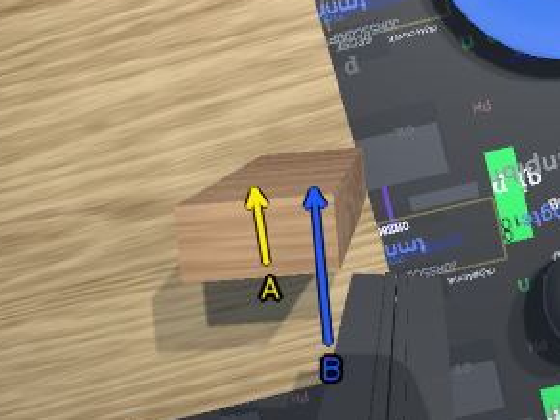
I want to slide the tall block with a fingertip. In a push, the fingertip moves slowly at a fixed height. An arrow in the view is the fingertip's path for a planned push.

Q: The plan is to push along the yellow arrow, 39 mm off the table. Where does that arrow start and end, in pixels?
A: From (266, 261) to (254, 190)

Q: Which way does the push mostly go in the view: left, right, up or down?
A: up

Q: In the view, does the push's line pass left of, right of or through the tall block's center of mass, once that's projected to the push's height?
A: Left of it

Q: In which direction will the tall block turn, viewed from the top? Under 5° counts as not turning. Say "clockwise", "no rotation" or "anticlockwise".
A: clockwise
